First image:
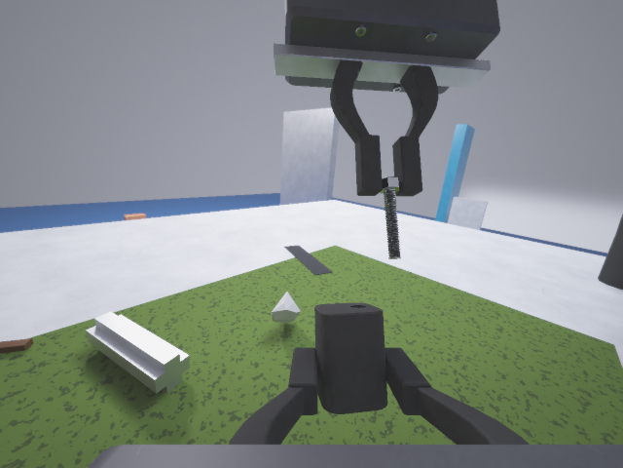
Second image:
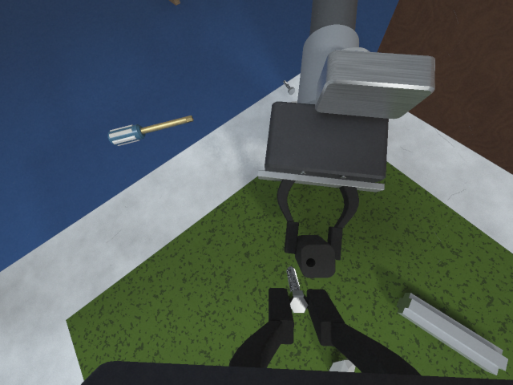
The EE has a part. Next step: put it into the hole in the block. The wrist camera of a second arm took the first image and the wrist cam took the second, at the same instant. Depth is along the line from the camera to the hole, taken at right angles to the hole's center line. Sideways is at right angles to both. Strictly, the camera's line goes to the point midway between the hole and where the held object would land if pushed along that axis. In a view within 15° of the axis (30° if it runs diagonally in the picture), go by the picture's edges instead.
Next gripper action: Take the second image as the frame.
Tilt the part's rear end 2° right and 3° to the near side, pivoting on its leading end. Move the part 16 mm right and 9 mm to the far side. Then slide it straight in.

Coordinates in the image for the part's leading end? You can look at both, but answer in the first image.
[394, 258]

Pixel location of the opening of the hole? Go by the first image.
[358, 306]

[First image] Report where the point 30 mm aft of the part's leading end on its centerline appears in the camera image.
[389, 198]

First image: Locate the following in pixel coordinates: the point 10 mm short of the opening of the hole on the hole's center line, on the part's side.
[357, 284]

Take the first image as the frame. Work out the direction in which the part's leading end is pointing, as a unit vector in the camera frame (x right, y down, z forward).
[0.02, 0.98, -0.19]

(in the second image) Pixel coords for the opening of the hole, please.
[310, 262]

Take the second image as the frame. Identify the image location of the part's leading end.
[290, 270]

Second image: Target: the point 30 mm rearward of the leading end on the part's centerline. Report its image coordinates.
[296, 294]

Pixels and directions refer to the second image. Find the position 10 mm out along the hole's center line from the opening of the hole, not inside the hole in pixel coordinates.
[313, 267]

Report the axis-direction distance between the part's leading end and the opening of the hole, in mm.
21 mm

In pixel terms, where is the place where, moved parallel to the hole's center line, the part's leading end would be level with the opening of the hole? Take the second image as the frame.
[287, 260]

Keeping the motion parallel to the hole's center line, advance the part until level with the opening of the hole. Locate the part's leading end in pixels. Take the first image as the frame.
[397, 305]

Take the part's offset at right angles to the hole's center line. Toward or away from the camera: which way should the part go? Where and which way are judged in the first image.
Toward the camera

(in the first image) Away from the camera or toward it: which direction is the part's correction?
Toward the camera.
